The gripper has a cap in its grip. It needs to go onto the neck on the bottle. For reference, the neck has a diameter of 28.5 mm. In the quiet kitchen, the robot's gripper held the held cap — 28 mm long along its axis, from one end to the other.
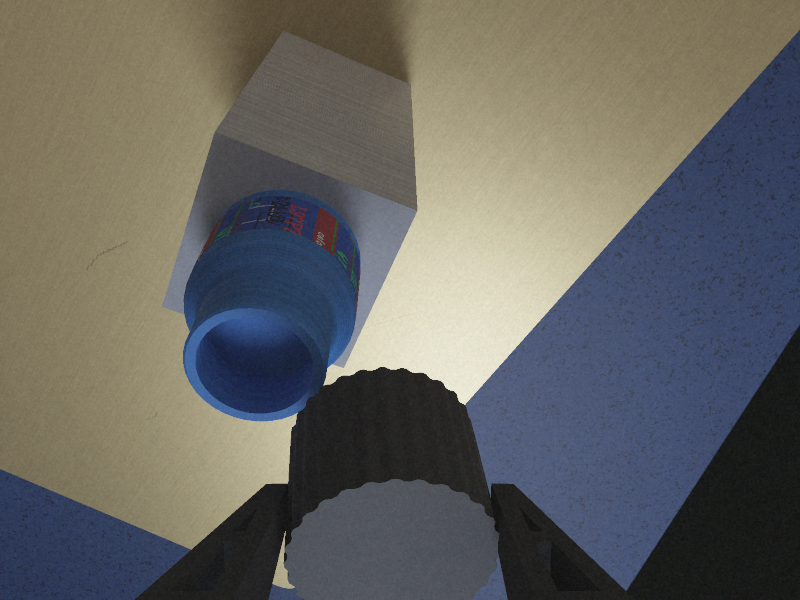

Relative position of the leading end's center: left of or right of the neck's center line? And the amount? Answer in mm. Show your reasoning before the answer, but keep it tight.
Leading end at (382, 440), neck at (254, 367)
Gap along the axis ≈ 9.5 mm
Pushed straight on, it lands at (383, 409)
Its miss has a component of 133.4 px right
Scale that way ≈ 4.98 px/mm
Offset = 133.4 / 4.98 = 26.8 mm
=> right, 26.8 mm
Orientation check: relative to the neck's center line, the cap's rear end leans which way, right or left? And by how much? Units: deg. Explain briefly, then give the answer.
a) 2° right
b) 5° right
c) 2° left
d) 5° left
Leading end at (382, 440)
20 mm back along its center line: (389, 519)
If it were straight, that would be at (379, 518)
The difference has a component of 10.1 px right
At about 5.79 px/mm, that's 10.1 / 5.79 = 1.7 mm
Its rear end leans asin(1.7 / 20) = 5° that way, so its leading end points left
=> b
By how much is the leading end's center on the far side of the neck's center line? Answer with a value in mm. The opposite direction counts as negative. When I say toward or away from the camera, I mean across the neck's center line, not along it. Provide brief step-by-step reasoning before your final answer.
Leading end at (382, 440), neck at (254, 367)
Gap along the axis ≈ 9.5 mm
Pushed straight on, it lands at (383, 409)
Its miss has a component of 24.7 px away from the camera
Scale that way ≈ 3.97 px/mm
Offset = 24.7 / 3.97 = 6.2 mm
=> 6.2
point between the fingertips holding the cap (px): (389, 499)
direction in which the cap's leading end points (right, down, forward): [-0.09, -0.52, 0.85]
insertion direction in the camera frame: [0.00, -0.51, 0.86]
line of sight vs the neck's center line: 37°
